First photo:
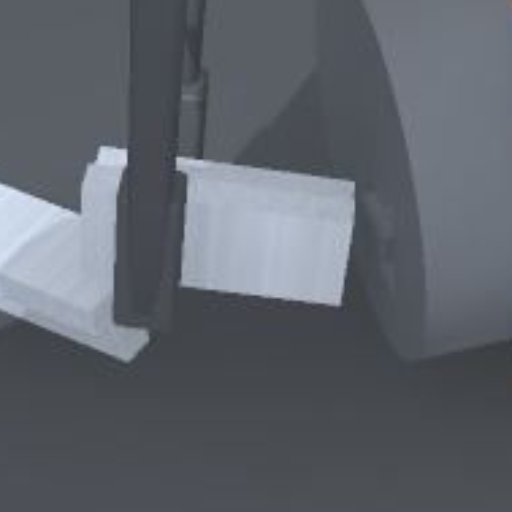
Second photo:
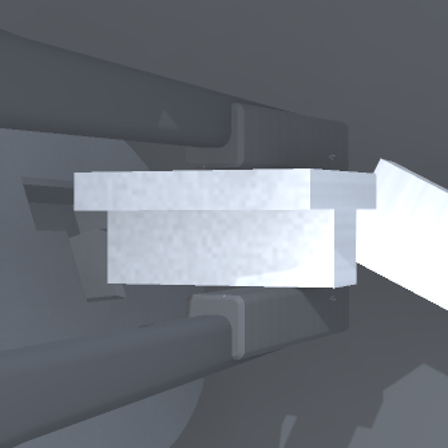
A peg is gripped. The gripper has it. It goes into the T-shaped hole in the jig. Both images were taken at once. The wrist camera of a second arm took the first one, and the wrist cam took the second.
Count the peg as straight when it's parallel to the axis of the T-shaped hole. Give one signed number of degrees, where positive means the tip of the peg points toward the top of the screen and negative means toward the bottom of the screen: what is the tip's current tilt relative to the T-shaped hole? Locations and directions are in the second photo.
16
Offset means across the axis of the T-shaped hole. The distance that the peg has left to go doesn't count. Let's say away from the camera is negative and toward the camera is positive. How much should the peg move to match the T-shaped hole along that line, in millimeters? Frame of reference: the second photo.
+1.6 mm
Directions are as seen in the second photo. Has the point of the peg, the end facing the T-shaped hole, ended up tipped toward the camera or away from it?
Away from it
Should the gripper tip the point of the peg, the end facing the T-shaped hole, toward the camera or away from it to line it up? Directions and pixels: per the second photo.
Toward the camera
